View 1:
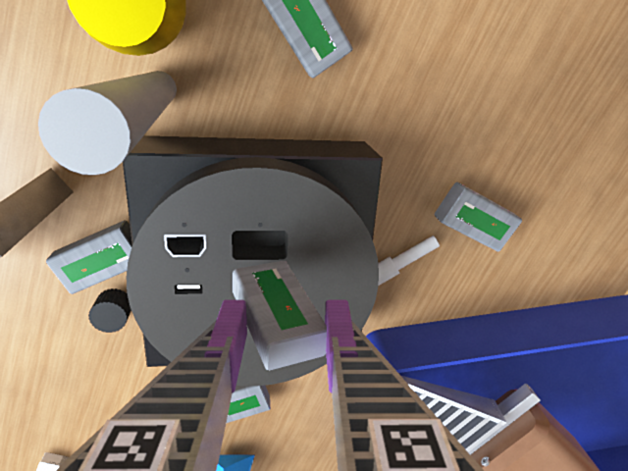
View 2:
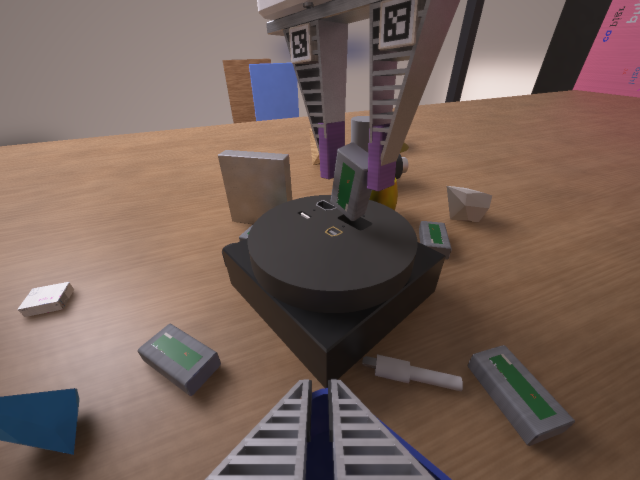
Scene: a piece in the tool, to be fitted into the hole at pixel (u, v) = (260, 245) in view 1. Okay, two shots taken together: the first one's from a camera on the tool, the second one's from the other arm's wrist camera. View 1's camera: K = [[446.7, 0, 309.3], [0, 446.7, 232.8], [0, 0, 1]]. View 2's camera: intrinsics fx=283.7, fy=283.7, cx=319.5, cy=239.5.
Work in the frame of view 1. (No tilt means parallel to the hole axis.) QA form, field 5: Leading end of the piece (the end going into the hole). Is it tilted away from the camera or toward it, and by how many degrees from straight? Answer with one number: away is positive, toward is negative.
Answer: -10°
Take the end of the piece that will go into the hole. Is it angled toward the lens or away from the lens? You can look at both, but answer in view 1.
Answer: Toward the lens
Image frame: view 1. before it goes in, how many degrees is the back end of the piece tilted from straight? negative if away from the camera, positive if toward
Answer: -10°
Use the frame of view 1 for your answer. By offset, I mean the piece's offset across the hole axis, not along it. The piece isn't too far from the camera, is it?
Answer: Yes, it is.
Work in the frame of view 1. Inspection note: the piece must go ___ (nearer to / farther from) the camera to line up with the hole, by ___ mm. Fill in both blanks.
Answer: Nearer to, 8.0 mm
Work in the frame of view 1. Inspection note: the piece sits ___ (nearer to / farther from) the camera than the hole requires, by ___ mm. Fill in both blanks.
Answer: Farther from, 8.0 mm
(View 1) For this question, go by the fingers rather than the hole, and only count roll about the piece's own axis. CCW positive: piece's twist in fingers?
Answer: -6°
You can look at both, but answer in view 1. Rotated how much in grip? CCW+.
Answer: -6°
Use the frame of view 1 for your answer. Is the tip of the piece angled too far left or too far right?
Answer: Too far left
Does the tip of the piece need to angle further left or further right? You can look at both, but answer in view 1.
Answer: Further right
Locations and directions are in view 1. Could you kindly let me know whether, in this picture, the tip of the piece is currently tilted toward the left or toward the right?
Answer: The tip is tilted toward the left.
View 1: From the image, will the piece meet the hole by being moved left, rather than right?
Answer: No
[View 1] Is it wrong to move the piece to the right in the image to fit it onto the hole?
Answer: No
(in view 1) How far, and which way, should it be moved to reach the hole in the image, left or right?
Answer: 0.9 mm right
